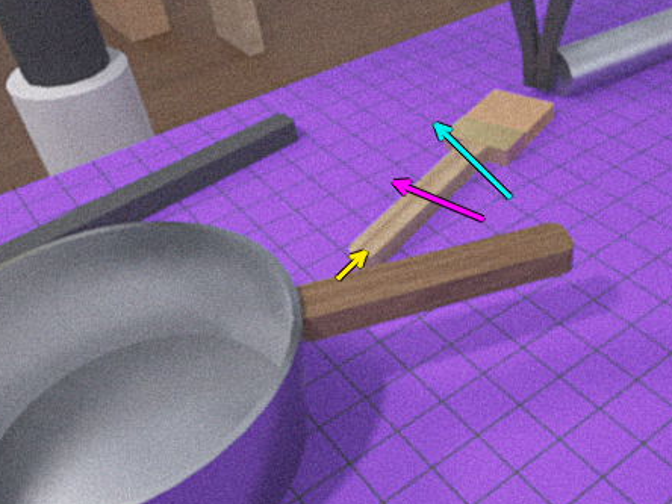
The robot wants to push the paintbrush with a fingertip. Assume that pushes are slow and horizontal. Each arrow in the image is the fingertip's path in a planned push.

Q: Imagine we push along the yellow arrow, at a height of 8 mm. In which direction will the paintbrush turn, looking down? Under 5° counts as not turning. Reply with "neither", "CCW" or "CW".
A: neither
